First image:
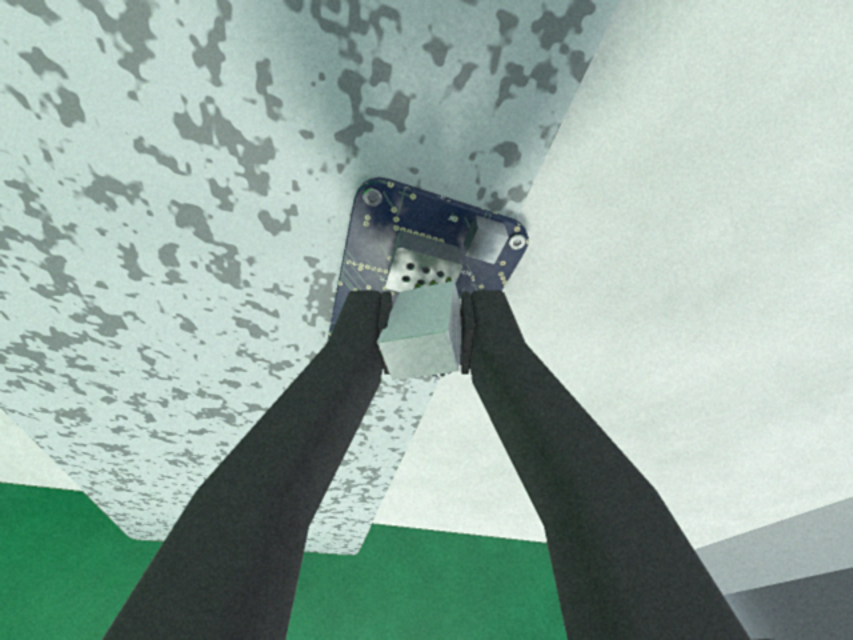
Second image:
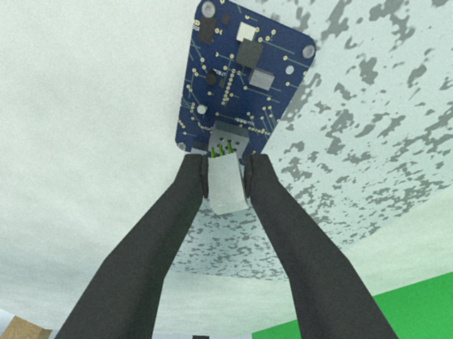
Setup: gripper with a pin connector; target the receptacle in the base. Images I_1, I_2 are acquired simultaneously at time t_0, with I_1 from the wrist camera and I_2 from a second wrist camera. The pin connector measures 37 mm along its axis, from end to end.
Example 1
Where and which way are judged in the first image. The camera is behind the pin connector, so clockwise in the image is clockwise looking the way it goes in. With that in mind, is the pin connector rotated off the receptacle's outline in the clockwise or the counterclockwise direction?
It's rotated off in the counterclockwise direction.
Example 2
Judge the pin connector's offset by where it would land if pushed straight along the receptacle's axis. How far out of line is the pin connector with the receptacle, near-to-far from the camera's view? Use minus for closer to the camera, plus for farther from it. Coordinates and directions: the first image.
+1.2 mm
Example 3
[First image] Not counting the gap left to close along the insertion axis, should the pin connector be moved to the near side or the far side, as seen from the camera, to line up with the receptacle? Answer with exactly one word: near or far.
near
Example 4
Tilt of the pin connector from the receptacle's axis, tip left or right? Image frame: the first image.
right
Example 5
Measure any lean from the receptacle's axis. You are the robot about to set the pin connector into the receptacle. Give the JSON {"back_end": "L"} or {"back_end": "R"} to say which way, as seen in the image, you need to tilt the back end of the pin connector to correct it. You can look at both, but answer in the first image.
{"back_end": "R"}
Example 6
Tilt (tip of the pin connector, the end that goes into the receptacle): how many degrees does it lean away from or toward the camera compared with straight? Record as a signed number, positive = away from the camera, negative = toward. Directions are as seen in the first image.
14°
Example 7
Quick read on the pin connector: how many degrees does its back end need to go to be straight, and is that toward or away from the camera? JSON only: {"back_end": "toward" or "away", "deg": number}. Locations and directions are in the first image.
{"back_end": "away", "deg": 14}
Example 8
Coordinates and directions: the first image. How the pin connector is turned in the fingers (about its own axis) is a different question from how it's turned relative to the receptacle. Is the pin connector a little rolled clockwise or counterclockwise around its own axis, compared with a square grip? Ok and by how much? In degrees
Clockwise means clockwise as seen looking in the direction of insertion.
counterclockwise, 15°
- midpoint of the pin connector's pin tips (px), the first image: (435, 289)
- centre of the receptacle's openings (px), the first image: (423, 277)
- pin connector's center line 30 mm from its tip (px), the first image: (422, 340)
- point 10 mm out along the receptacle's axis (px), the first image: (423, 296)
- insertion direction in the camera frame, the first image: [0.00, -0.68, 0.74]
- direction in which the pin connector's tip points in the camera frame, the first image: [0.12, -0.48, 0.87]
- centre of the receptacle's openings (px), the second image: (228, 144)
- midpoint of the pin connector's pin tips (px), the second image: (221, 148)
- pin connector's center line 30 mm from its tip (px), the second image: (228, 194)
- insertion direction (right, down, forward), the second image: [0.00, -0.68, 0.74]
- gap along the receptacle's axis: 0.52 cm
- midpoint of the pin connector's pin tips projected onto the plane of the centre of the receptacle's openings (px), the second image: (221, 143)
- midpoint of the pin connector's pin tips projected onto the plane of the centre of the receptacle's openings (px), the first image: (434, 279)
